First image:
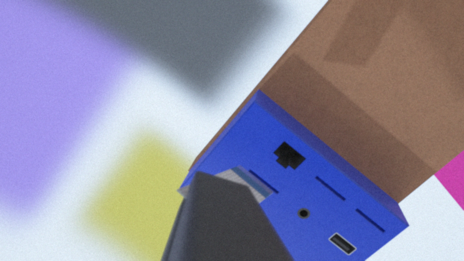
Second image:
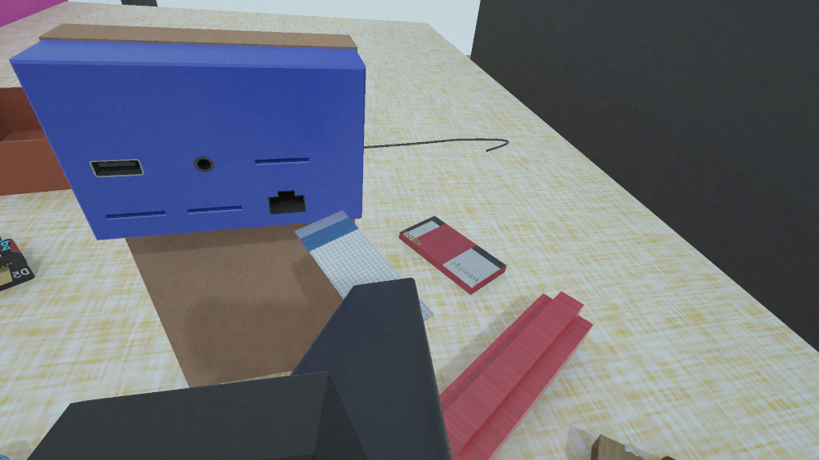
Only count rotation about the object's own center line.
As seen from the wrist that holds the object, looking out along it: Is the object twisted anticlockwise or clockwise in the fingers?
clockwise
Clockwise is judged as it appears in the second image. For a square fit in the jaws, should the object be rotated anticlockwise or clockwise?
anticlockwise
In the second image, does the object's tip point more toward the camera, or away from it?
away
